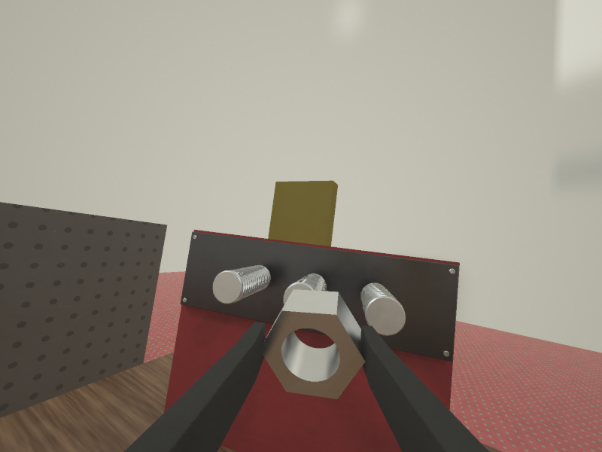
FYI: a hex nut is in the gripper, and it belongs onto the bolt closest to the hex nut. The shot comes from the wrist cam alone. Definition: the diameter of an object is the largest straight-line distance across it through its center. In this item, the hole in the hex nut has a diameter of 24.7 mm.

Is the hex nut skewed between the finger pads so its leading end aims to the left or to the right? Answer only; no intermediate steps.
right

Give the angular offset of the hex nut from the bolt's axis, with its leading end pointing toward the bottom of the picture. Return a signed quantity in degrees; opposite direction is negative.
-16

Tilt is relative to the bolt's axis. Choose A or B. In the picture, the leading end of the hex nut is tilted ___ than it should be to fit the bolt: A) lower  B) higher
B

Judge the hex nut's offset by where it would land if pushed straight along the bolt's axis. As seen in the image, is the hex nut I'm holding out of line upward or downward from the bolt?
downward

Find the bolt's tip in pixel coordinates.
[299, 300]

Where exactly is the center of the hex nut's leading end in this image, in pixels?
[316, 326]

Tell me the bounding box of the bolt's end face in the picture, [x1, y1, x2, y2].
[283, 283, 316, 317]

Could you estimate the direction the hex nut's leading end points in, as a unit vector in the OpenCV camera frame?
[0.19, -0.17, 0.97]

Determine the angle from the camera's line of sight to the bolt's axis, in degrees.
17

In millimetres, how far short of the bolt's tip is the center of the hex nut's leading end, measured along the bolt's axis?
32 mm

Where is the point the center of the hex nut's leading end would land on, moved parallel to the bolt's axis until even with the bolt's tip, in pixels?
[323, 310]

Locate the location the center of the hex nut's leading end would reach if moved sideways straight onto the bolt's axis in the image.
[286, 313]
